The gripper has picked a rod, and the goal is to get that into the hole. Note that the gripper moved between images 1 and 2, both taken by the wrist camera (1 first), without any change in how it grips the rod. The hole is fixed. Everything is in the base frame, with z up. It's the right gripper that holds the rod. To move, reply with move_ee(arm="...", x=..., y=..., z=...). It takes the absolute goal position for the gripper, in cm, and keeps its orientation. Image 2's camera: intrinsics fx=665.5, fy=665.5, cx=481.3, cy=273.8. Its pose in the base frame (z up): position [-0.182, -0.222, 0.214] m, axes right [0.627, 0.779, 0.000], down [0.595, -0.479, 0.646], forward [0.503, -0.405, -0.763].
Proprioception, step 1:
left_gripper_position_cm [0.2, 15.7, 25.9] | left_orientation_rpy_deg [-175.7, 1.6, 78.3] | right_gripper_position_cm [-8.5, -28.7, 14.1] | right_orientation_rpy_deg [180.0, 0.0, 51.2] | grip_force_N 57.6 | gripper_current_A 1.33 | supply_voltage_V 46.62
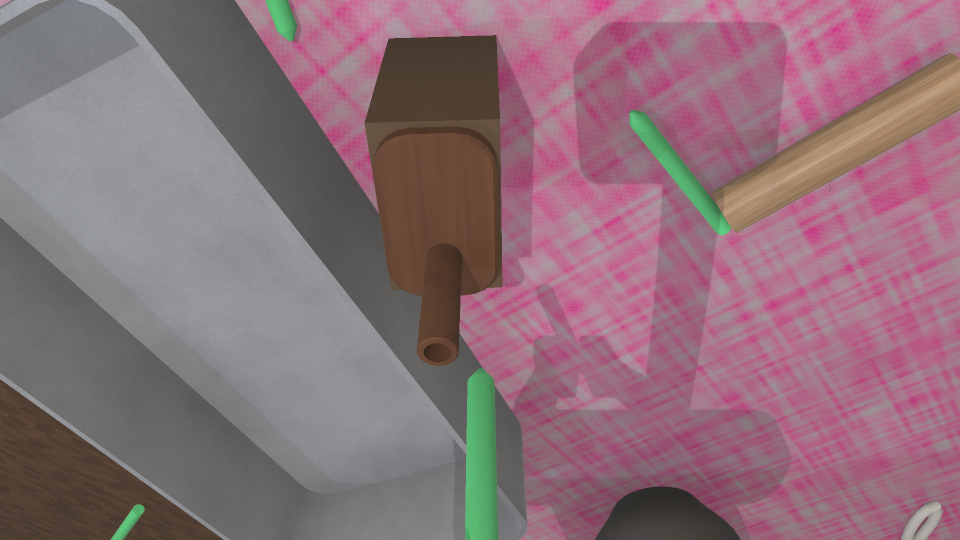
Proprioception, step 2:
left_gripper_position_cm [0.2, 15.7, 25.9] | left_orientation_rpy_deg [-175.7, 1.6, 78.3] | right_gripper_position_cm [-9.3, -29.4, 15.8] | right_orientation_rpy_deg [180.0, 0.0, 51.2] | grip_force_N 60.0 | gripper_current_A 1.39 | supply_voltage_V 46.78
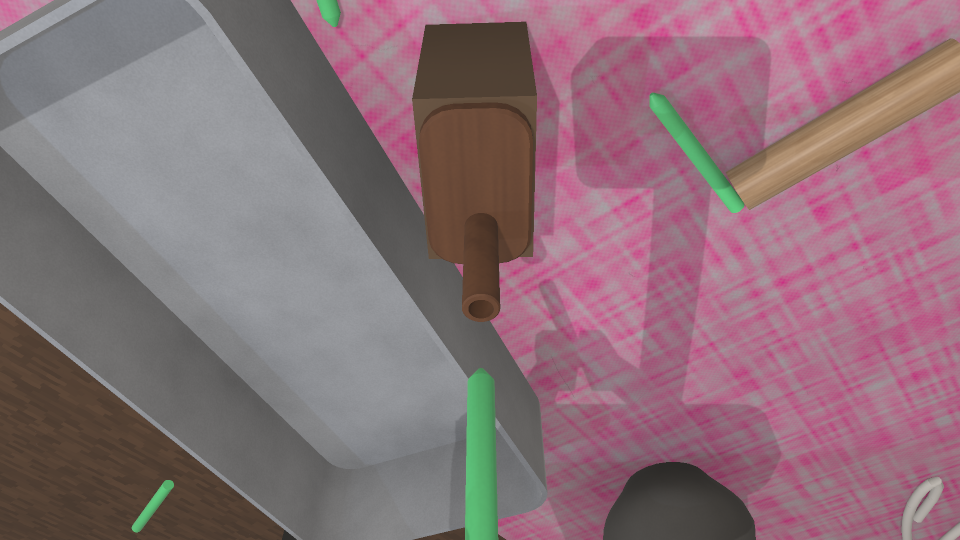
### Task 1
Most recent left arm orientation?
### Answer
[-175.7, 1.6, 78.3]
